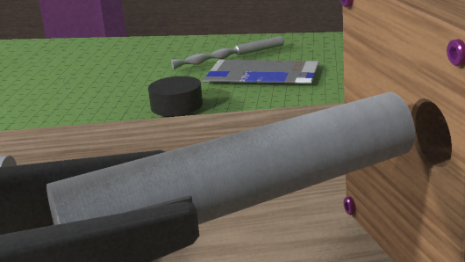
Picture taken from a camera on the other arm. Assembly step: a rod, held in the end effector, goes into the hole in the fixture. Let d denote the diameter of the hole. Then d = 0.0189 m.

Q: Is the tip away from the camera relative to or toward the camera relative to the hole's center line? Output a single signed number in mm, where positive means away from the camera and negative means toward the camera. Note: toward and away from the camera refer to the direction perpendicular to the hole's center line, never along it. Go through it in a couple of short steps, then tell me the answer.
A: Tip at [395, 123], hole at [430, 135]
Gap along the axis ≈ 8.3 mm
Pushed straight in, it lands at [421, 116]
Its miss has a component of 4.1 px away from the camera
Scale that way ≈ 1.78 px/mm
Offset = 4.1 / 1.78 = 2.3 mm
Answer: 2.3
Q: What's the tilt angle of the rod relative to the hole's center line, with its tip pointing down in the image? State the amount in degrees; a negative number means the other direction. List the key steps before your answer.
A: Tip at [395, 123]
50 mm back along its center line: [220, 176]
If it were straight, that would be at [214, 169]
The difference has a component of 8.8 px down in the image
At about 4.29 px/mm, that's 8.8 / 4.29 = 2.1 mm
Its back end leans asin(2.1 / 50) = 2° that way, so its tip points up in the image
Answer: -2
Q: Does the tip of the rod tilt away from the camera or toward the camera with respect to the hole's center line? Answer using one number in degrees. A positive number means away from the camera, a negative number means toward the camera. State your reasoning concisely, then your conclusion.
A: Tip at [395, 123]
50 mm back along its center line: [220, 176]
If it were straight, that would be at [214, 169]
The difference has a component of 3.2 px toward the camera
At about 0.92 px/mm, that's 3.2 / 0.92 = 3.5 mm
Its back end leans asin(3.5 / 50) = 4° that way, so its tip points away from the camera
Answer: 4
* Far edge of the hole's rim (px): [414, 138]
